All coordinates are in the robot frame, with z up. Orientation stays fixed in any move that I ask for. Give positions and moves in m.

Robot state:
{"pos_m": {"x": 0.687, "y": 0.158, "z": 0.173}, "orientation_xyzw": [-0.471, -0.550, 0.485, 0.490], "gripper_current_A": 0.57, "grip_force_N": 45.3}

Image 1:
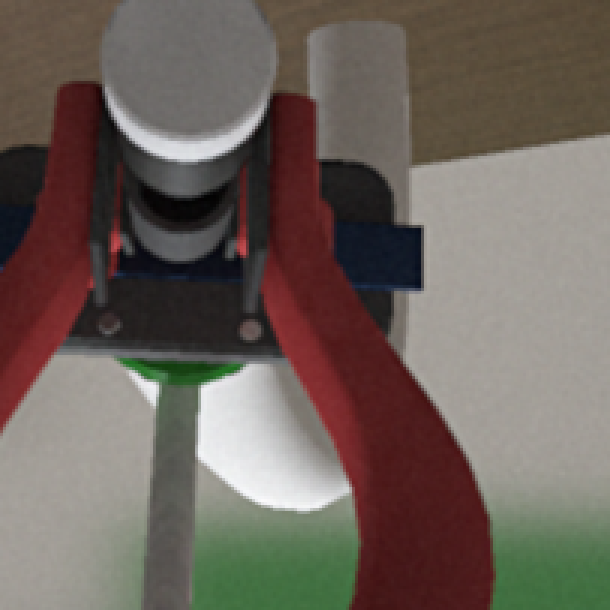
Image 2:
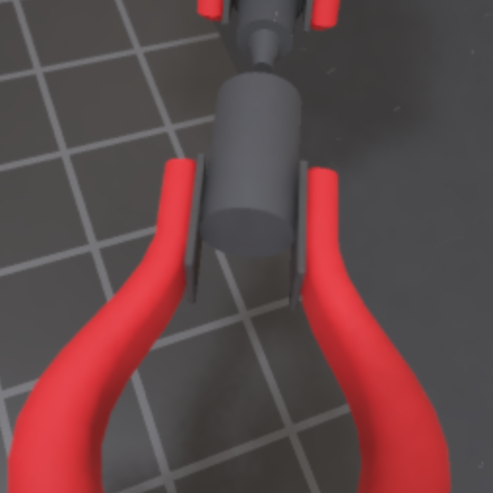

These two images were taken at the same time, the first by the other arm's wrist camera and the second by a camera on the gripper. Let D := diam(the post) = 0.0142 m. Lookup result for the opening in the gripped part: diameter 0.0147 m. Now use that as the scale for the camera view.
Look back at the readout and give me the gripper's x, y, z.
{"x": 0.687, "y": 0.158, "z": 0.173}
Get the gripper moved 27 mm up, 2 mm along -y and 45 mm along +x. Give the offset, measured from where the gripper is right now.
{"x": 0.045, "y": -0.002, "z": 0.027}
